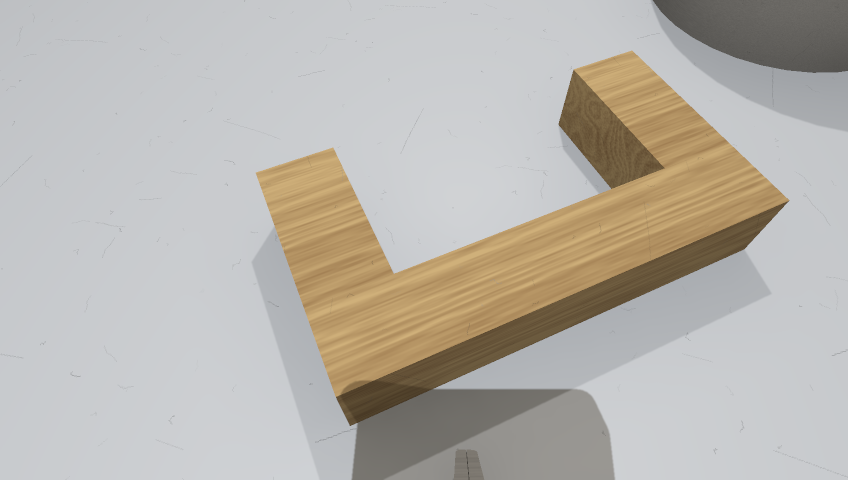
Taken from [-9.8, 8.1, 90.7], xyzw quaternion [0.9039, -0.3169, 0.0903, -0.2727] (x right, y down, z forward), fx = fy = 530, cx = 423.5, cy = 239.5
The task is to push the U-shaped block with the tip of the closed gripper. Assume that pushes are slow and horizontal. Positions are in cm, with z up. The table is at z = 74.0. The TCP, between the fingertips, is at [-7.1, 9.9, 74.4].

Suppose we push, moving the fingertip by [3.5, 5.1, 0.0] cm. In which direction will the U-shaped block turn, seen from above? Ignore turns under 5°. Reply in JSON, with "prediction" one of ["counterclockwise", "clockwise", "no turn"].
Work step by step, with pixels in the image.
The push goes from [465, 458] to [446, 274].
In the image, it goes mostly up.
The center of mass is at [525, 234]. Projected to the push's height, it's at [520, 250].
The push's line passes left of the center of mass.
Pushing up, left of the center of mass, turns it clockwise.
Answer: {"prediction": "clockwise"}

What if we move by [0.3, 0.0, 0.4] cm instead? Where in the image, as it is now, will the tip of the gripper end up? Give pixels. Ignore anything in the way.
[473, 449]

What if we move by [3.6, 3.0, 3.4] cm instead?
[499, 260]
